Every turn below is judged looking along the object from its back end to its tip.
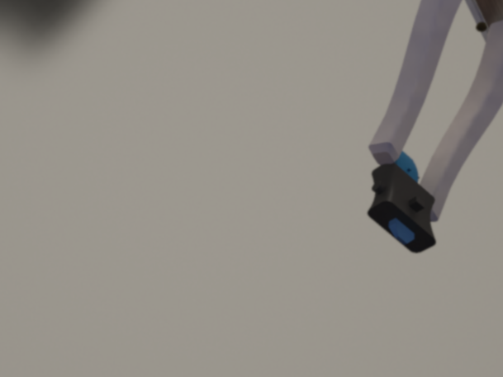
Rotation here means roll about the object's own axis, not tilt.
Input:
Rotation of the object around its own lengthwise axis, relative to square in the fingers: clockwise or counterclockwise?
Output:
clockwise
